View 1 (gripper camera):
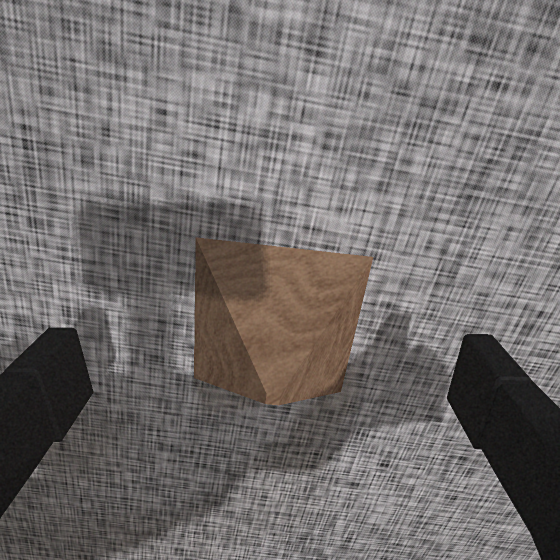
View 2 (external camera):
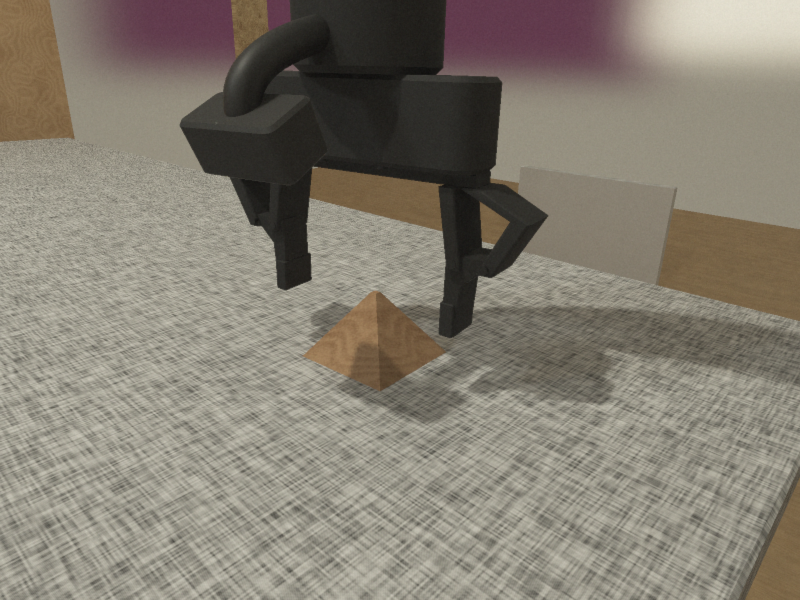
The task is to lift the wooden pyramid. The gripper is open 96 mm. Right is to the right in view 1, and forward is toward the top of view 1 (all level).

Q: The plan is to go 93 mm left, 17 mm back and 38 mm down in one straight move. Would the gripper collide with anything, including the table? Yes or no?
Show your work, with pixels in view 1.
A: Path of the gripper's tip: [269, 364] to [26, 333]
Height above the table: 33 mm to -5 mm
After 36 mm, a finger hits the wooden pyramid at [325, 327].
Answer: Yes
